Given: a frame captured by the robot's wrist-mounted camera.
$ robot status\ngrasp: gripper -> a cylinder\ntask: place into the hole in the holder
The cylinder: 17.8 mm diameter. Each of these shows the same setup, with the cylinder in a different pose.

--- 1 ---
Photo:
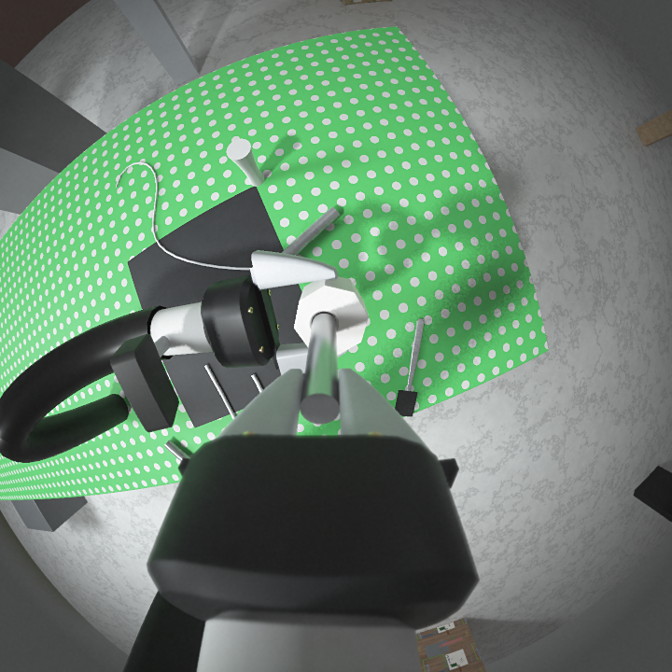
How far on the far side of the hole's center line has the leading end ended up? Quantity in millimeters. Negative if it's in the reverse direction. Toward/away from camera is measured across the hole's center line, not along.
0
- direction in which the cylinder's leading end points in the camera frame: [-0.02, -0.42, 0.91]

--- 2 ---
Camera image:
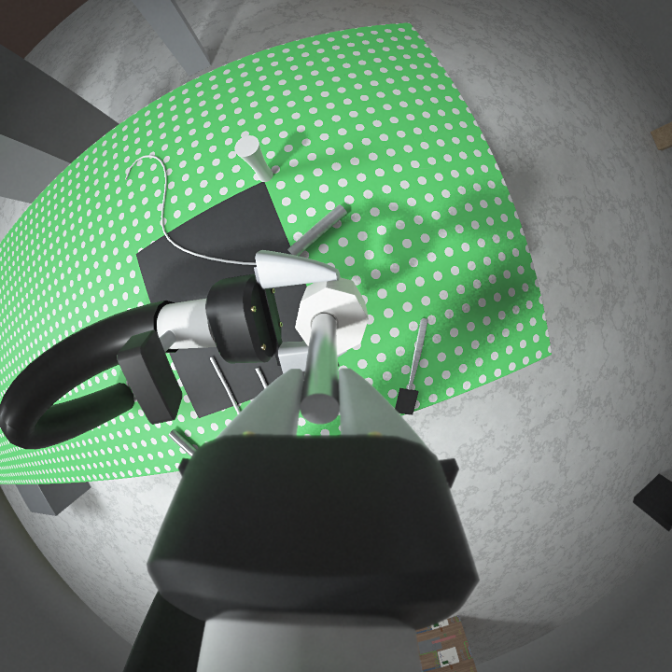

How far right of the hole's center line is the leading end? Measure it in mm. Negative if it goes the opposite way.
0

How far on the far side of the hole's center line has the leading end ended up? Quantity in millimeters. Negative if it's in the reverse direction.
-2
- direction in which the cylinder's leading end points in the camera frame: [-0.02, -0.42, 0.91]
